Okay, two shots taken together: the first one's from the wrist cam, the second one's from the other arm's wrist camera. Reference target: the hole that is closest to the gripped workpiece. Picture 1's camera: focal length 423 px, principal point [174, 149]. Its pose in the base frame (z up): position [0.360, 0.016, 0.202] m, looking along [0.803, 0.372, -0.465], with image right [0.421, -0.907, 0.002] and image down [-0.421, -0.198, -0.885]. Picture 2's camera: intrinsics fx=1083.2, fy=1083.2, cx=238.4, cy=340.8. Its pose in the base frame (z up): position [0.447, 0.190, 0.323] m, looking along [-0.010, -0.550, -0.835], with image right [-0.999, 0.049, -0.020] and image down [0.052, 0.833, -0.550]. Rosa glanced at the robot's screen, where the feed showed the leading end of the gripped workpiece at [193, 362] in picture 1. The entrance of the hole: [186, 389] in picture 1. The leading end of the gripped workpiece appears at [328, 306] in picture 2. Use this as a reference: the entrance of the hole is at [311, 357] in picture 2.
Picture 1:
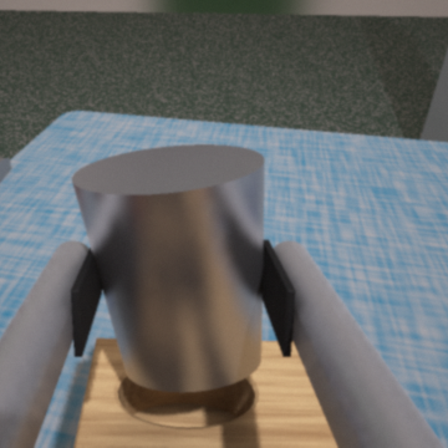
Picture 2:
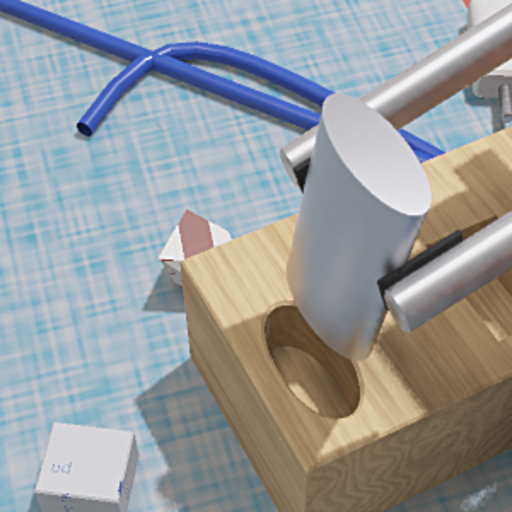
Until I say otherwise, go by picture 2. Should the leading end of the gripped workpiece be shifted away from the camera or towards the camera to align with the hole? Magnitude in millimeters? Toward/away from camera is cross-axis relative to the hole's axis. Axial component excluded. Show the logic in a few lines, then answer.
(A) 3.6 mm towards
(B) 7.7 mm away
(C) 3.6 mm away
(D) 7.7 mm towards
Picture 2: tip at [328, 306], hole at [311, 357]
Picture 1: tip at [193, 362], hole at [186, 389]
Let g be the gap along the axis, d the offset away from picture 2's camera, and s the offset to the right in picture 2
s ≈ 3.2 mm
In picture 2 it looks 12.7 mm out along the axis: 0.54 g + 0.84 d - 0.01 s = 12.7
In picture 1 it looks 5.9 mm out along the axis: 0.54 g - 0.43 d - 0.72 s = 5.9
Solving: g = 18.0 mm, d = 3.6 mm
So: A
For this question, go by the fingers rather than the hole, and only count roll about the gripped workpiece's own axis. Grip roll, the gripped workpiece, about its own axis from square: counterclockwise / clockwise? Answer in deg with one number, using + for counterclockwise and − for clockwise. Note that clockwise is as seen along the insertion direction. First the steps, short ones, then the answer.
Across its tip, its midline runs from [294, 256] to [364, 358]
Square in the fingers, that would run from [296, 255] to [362, 359]
So it's rolled about 2° counterclockwise
So: 2
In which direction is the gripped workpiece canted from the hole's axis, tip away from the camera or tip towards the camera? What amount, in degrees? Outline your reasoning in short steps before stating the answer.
If it were straight, the gripped workpiece would be seen about 35° from end-on
It's seen about 33° from end-on
Its tail end leans 35 - 33 = 2° towards the camera, so its tip points away from the camera
So: Away, 2°
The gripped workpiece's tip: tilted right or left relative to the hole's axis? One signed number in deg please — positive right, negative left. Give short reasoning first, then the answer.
Tip at [328, 306]
50 mm back along its center line: [368, 176]
If it were straight, that would be at [340, 164]
The difference has a component of 28.6 px right
At about 4.94 px/mm, that's 28.6 / 4.94 = 5.8 mm
Its tail end leans asin(5.8 / 50) = 7° that way, so its tip points left
So: -7
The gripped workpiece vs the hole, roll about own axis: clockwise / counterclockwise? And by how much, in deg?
Counterclockwise, 3°
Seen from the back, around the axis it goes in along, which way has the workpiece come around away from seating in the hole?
Counterclockwise
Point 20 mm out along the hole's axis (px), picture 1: [187, 340]
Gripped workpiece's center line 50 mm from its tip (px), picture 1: [172, 201]
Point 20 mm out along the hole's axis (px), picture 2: [314, 313]
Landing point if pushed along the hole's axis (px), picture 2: [325, 347]
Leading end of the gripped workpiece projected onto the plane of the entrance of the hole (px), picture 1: [191, 407]
